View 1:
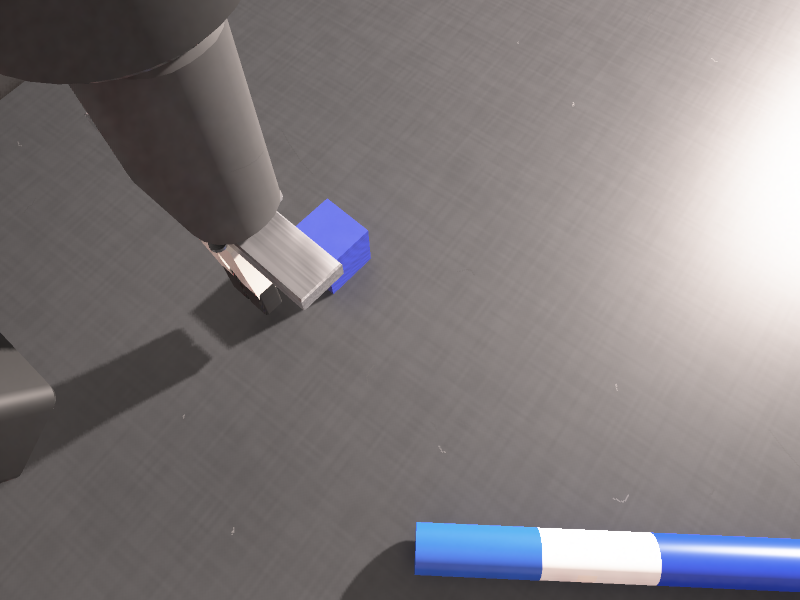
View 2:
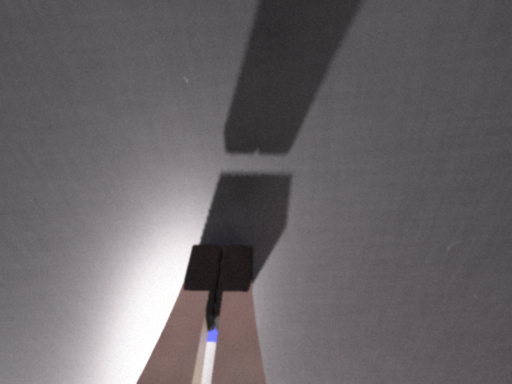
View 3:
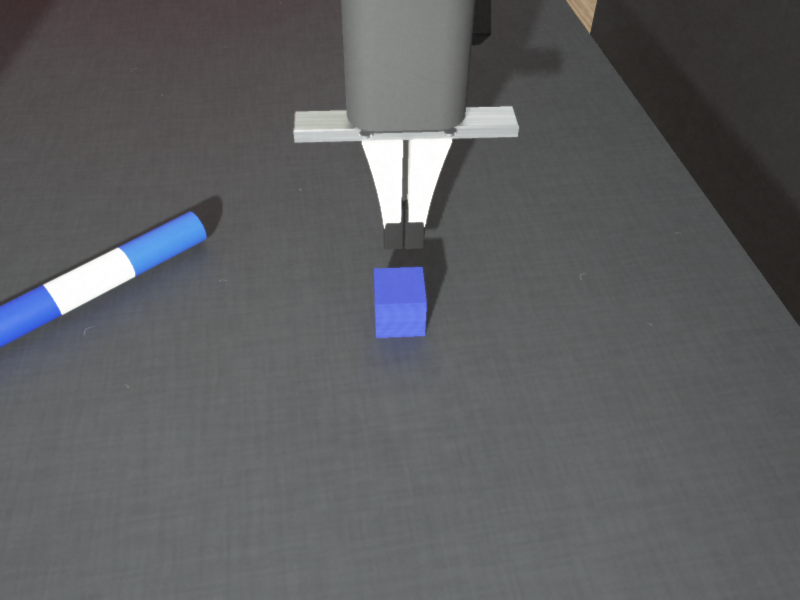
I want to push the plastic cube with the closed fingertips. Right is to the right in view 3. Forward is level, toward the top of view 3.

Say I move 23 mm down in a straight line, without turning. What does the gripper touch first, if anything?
The table
